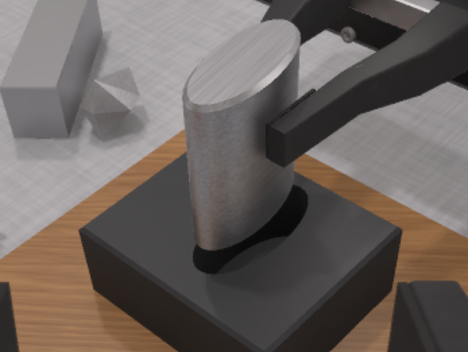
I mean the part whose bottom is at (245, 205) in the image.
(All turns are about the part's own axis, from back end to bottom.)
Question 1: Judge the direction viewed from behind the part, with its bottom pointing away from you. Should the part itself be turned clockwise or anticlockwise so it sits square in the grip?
Clockwise
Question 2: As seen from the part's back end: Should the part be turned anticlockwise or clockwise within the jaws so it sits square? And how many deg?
Clockwise, 9°
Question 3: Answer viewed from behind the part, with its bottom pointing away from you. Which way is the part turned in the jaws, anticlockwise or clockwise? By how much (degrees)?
Anticlockwise, 9°
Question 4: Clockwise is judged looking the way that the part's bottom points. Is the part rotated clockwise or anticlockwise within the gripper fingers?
Anticlockwise
